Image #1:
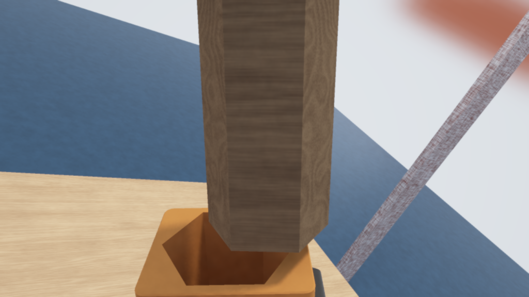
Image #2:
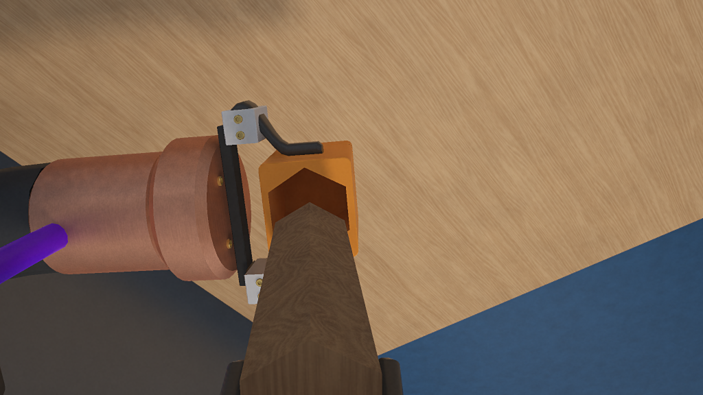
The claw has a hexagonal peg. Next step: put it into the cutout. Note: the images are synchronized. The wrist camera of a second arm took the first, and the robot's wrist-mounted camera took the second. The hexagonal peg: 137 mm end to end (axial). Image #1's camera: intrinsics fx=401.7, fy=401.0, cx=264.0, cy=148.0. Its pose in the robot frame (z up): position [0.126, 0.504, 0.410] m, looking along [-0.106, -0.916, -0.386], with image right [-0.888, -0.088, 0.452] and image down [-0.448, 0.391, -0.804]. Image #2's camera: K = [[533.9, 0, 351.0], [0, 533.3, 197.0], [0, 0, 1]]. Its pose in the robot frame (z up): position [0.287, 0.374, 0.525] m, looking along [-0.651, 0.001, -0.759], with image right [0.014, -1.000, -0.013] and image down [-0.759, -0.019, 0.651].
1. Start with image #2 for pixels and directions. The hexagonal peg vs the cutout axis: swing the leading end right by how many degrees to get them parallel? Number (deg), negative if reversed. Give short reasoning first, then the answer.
Leading end at (310, 240)
50 mm back along its center line: (311, 278)
If it were straight, that would be at (299, 279)
The difference has a component of 10.5 px right
At about 2.51 px/mm, that's 10.5 / 2.51 = 4.2 mm
Its rear end leans asin(4.2 / 50) = 5° that way, so its leading end points left
Answer: 5
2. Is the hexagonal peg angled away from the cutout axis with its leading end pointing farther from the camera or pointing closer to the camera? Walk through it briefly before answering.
If it were straight, the hexagonal peg would be seen about 19° from end-on
It's seen about 18° from end-on
Its rear end leans 19 - 18 = 1° closer to the camera, so its leading end points farther from the camera
Answer: Farther
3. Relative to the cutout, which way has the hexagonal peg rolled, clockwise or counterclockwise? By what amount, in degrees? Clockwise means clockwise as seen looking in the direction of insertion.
Clockwise, 4°
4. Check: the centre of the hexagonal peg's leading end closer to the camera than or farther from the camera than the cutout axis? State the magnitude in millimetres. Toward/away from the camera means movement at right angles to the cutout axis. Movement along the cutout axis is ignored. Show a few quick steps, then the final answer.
Image #2: leading end at (310, 240), cutout at (309, 211)
Image #1: leading end at (267, 222), cutout at (229, 243)
Let g be the gap along the axis, d the offset away from image #2's camera, and s the offset to the right in image #2
s ≈ 5.0 mm
In image #2 it looks 13.1 mm out along the axis: 0.27 g + 0.96 d - 0.03 s = 13.1
In image #1 it looks 5.6 mm out along the axis: 0.8 g - 0.28 d + 0.53 s = 5.6
Solving: g = 7.8 mm, d = 11.6 mm
Answer: Farther, 11.6 mm
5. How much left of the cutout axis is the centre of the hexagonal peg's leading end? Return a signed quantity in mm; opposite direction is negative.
-5.0
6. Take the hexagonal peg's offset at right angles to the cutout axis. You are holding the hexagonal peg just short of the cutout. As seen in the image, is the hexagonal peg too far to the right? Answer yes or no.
Yes
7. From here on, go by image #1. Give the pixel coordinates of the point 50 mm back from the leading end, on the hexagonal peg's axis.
(267, 66)
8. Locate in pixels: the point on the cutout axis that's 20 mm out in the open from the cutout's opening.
(226, 190)
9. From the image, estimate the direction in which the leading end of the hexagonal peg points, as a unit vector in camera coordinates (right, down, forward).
[0.01, 0.95, 0.31]
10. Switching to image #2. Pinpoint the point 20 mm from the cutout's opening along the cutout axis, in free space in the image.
(305, 222)
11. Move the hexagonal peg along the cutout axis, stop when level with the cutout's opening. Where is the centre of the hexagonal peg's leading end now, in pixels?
(312, 235)
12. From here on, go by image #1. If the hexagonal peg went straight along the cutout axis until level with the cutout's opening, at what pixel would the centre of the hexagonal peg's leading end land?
(268, 242)
